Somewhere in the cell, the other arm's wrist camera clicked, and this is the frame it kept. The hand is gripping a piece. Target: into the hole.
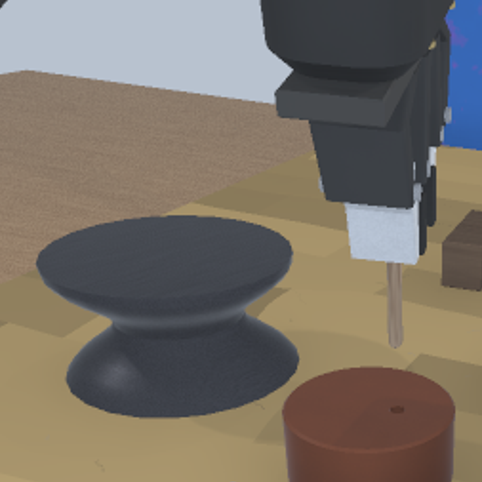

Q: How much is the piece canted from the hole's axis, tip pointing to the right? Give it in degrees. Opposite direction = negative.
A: 0
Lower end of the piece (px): [395, 347]
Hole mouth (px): [397, 409]
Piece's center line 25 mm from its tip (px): [394, 277]
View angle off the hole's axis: 60 degrees
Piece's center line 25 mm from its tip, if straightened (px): [394, 277]
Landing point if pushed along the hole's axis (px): [396, 409]
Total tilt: 2 degrees
